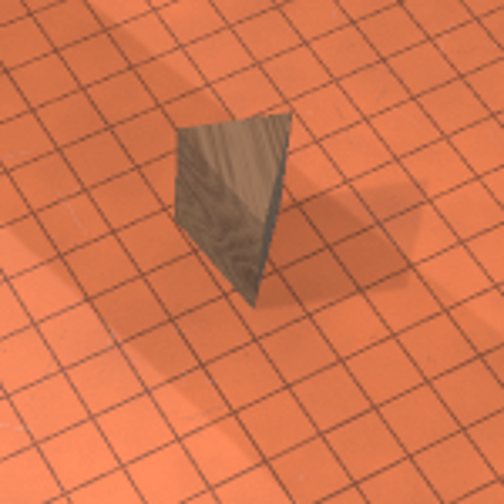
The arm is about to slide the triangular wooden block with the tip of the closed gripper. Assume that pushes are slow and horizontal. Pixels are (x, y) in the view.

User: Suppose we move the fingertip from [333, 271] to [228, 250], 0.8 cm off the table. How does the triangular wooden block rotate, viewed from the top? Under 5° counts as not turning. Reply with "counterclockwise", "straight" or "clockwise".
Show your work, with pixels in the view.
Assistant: In the view, it goes mostly left.
The center of mass is at [240, 200]. Projected to the push's height, it's at [237, 226].
The push's line passes below the center of mass.
Pushing left, below the center of mass, turns it clockwise.
Answer: clockwise
